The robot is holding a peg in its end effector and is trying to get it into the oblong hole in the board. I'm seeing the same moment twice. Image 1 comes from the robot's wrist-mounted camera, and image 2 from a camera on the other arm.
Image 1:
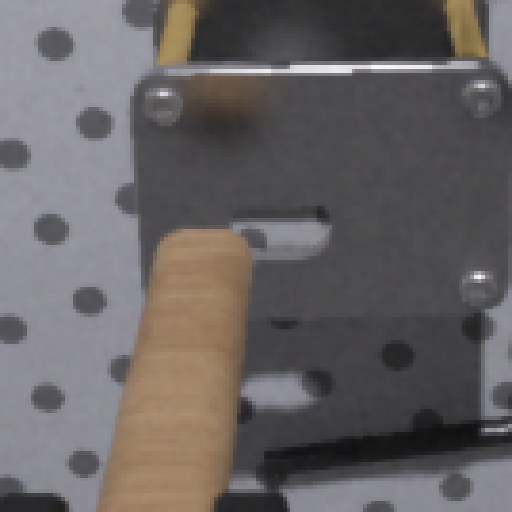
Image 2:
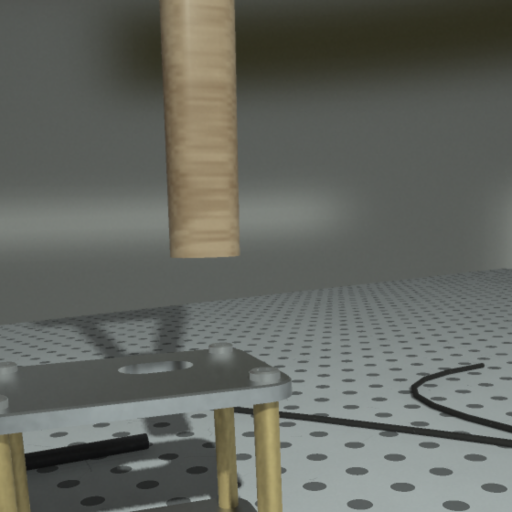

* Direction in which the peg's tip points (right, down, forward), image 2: [0.02, 0.98, 0.20]
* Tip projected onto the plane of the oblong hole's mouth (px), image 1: [213, 184]
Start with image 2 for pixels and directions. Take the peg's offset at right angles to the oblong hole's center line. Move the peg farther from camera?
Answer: Yes
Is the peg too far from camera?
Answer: No
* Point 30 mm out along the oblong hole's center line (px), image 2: [146, 227]
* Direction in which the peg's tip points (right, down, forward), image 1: [0.01, -0.34, 0.94]
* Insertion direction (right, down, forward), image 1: [-0.01, -0.36, 0.93]
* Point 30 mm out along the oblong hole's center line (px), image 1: [277, 329]
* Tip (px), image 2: [205, 256]
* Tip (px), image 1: [204, 259]
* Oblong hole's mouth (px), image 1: [280, 228]
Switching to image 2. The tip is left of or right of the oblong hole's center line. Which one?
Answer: Right
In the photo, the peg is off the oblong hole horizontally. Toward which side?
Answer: The right side
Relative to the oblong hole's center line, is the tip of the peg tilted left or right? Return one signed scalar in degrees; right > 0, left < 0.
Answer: -1
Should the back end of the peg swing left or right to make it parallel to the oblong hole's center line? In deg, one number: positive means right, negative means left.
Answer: -1
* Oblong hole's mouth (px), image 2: [155, 367]
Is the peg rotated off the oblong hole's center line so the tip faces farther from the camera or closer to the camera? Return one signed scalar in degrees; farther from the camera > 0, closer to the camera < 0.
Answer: 2
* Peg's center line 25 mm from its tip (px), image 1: [189, 350]
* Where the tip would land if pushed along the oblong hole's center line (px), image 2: [211, 369]
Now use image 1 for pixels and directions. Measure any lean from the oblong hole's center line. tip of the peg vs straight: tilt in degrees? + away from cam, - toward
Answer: +2°
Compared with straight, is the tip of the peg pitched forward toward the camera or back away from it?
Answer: The tip is pitched back away from the camera.
